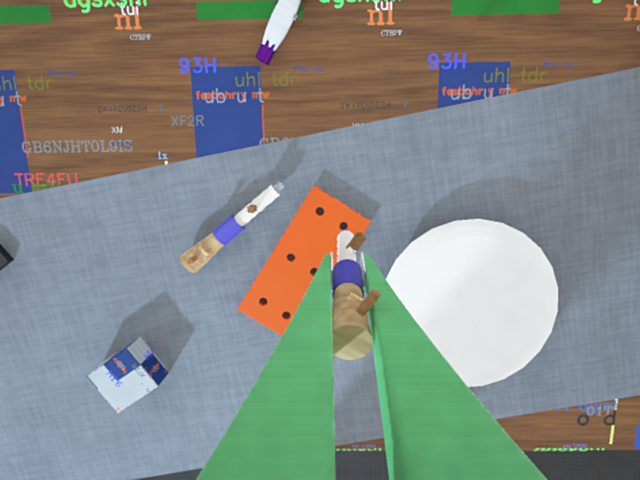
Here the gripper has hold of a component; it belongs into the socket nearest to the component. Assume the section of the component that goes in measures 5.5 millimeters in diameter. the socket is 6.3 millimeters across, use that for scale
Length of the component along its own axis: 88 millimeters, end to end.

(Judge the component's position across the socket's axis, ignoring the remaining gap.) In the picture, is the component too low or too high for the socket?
It's too high in the picture.
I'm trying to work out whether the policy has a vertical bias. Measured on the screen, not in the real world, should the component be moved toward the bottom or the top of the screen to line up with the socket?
Bottom
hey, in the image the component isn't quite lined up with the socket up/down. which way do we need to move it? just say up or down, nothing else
down
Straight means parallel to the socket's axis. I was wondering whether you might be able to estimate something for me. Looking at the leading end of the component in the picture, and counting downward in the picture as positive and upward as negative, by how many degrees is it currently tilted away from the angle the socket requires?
-17°
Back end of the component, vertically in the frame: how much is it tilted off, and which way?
17°, down
